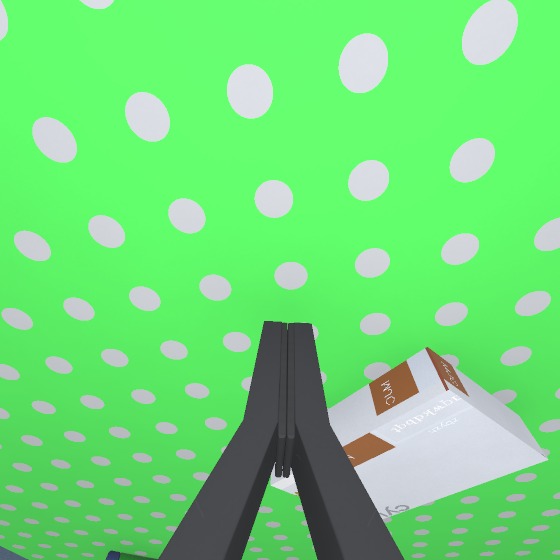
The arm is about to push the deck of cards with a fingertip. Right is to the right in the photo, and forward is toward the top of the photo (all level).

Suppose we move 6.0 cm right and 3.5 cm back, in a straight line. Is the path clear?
No
